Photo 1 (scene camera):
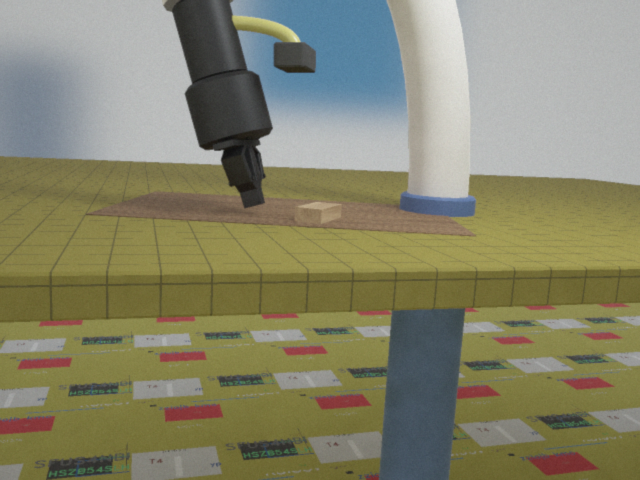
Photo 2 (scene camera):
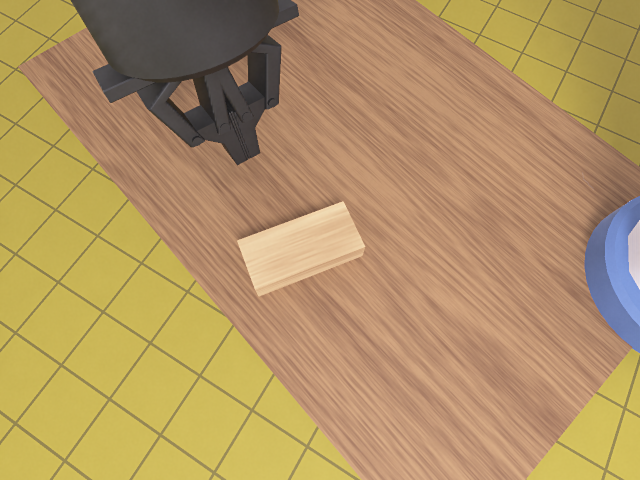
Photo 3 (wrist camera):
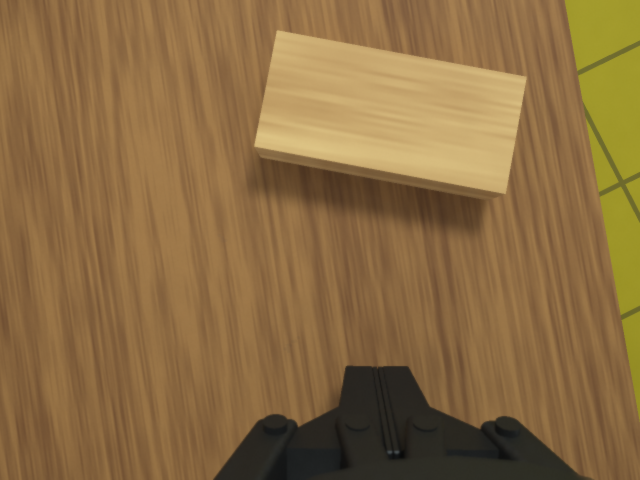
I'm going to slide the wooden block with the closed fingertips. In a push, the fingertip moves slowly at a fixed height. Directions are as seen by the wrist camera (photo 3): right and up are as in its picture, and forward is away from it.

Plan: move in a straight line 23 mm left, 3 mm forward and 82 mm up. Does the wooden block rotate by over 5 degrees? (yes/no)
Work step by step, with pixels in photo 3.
The push goes from (375, 401) to (276, 54).
In photo 3, it goes mostly up.
The center of mass is at (387, 119).
The push's line passes left of the center of mass.
Pushing up, left of the center of mass, turns it clockwise.
Answer: yes

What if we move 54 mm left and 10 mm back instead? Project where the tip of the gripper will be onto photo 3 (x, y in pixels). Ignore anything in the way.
(129, 414)

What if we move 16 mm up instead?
(375, 334)
